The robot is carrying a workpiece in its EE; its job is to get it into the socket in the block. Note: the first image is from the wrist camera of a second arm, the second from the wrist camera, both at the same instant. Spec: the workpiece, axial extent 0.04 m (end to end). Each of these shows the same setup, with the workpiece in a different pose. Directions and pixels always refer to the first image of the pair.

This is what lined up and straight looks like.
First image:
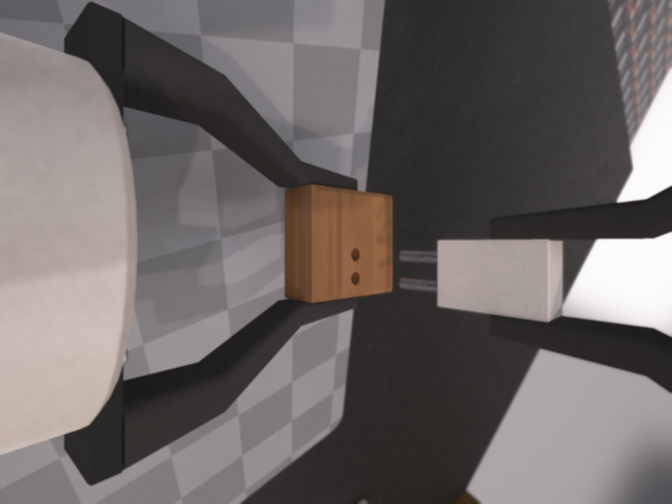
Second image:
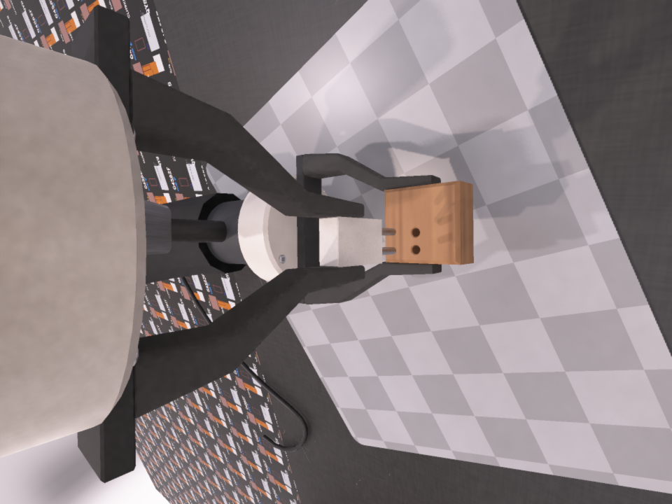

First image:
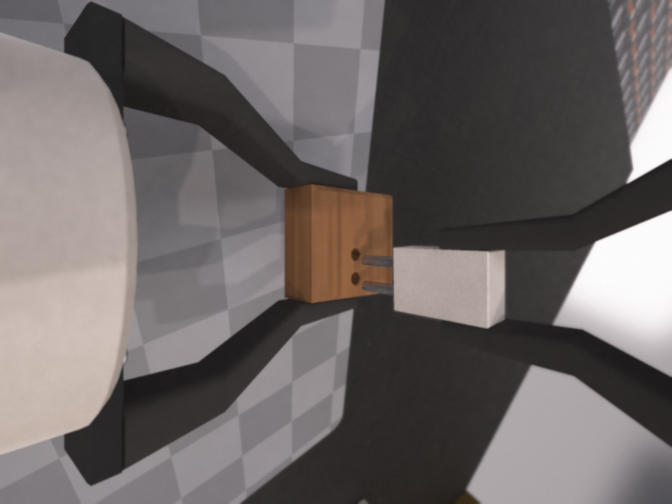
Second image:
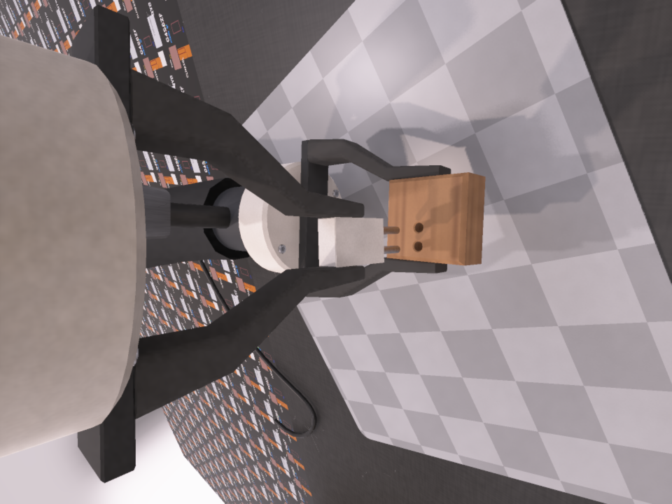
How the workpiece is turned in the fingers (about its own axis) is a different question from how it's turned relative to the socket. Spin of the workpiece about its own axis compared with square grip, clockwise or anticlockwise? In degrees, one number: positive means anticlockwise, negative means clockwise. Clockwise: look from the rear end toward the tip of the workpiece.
0
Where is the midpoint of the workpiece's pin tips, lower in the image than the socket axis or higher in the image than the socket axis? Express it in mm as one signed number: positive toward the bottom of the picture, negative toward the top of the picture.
1.9
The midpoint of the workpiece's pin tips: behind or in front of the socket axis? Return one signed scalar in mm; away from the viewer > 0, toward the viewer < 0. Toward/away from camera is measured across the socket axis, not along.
-4.6
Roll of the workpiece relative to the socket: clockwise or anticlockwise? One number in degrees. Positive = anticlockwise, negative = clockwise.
3
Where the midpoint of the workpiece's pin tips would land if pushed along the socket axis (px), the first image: (346,271)

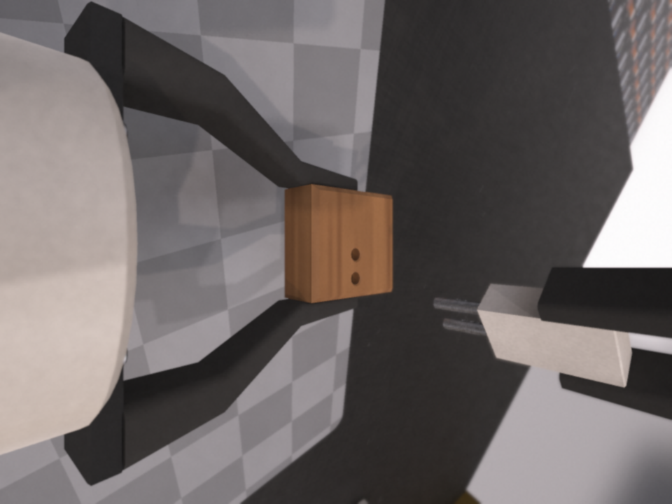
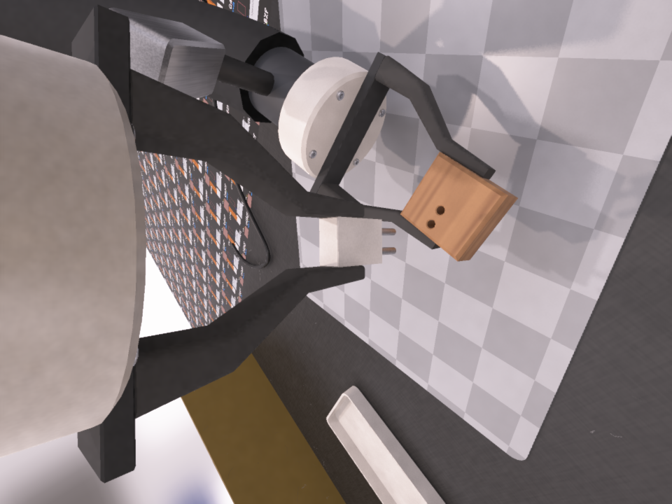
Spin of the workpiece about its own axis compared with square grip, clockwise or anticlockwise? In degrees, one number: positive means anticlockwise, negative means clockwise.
0
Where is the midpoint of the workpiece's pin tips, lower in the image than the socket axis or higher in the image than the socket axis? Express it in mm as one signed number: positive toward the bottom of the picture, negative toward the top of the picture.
11.1
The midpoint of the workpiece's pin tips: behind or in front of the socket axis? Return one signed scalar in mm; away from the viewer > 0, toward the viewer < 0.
5.0
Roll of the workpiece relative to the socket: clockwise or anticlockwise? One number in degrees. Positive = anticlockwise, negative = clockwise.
38
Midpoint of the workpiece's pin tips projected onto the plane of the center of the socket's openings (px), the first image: (363,300)
